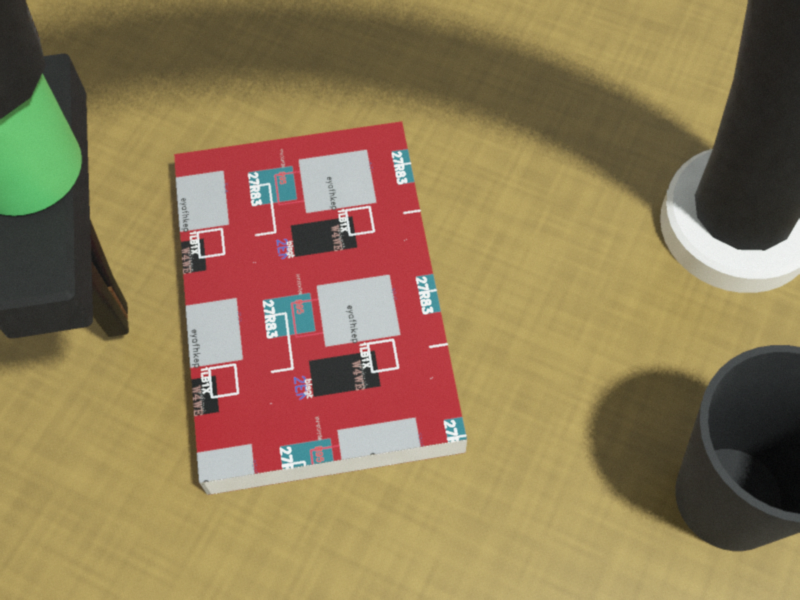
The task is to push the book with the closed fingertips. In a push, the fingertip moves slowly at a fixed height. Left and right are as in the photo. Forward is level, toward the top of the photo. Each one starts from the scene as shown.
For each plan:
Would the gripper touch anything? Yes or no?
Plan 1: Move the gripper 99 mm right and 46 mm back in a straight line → Yes
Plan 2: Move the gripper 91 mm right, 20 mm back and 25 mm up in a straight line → No
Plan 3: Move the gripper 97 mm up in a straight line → No
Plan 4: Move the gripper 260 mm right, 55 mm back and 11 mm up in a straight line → Yes
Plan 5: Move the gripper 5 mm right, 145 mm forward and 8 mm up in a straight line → No
